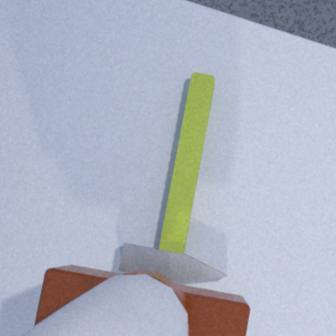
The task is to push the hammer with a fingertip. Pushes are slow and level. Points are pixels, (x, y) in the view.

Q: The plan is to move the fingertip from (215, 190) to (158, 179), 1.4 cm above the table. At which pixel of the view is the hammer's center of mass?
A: (167, 253)

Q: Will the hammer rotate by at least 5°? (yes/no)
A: yes
